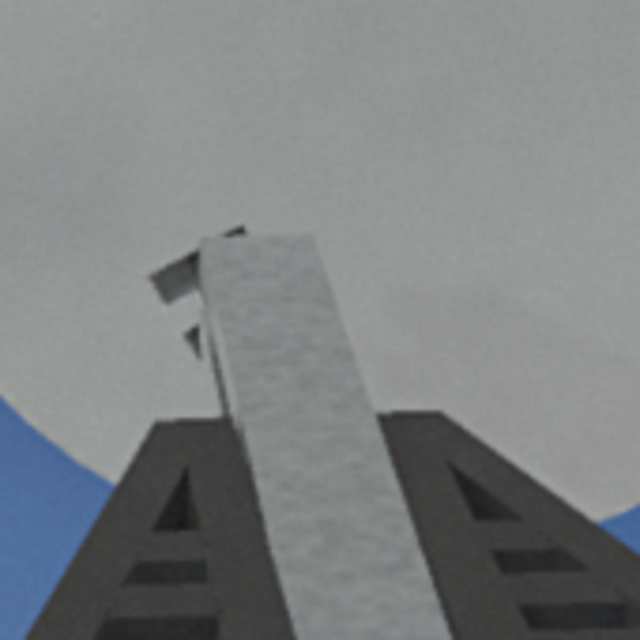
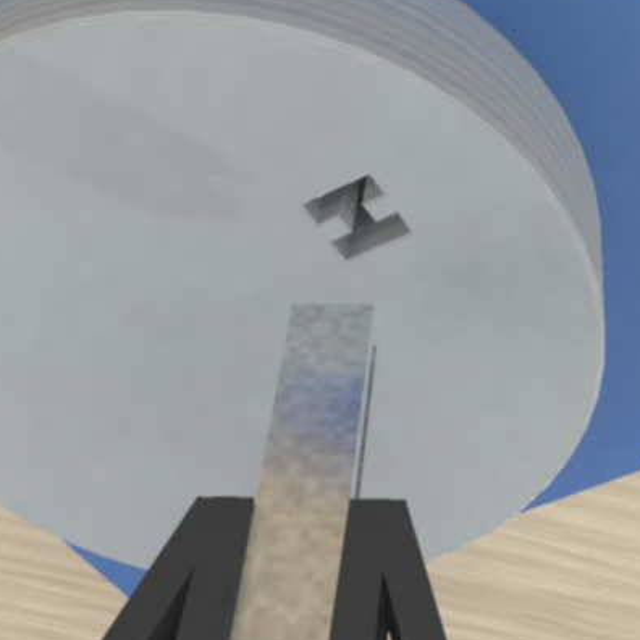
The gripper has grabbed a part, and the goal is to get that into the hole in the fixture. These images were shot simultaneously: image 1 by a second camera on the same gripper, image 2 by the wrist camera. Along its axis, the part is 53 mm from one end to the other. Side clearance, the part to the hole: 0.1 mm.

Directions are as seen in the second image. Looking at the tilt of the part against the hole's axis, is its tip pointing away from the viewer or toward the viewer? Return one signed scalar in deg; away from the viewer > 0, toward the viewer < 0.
0.5

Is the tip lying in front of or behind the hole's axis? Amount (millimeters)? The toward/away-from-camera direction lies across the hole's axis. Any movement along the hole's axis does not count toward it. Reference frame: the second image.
Behind, 5 mm

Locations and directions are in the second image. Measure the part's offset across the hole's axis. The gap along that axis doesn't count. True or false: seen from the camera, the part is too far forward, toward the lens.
False

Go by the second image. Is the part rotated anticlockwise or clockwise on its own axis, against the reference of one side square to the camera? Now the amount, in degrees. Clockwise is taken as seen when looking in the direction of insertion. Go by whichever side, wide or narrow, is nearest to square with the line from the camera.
Anticlockwise, 10.8°

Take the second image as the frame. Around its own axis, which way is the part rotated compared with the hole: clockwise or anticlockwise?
Clockwise

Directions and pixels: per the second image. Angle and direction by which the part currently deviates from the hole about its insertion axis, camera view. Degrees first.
28.9° clockwise

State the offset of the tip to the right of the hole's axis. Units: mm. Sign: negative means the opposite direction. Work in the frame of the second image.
0

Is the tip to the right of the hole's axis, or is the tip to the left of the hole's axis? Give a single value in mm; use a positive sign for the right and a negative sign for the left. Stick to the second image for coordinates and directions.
0
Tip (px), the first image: (255, 288)
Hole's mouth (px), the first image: (221, 295)
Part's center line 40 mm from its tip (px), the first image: (335, 582)
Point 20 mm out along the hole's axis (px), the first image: (251, 413)
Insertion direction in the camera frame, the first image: [-0.02, -0.37, 0.93]
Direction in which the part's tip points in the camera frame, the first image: [-0.01, -0.38, 0.92]
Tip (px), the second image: (336, 335)
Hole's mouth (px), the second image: (356, 220)
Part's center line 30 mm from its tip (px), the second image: (297, 596)
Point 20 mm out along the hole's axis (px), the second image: (334, 365)
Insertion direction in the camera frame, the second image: [-0.01, -0.70, 0.71]
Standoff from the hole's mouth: 11 mm
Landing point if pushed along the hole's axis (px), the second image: (348, 259)
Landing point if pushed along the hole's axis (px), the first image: (238, 230)
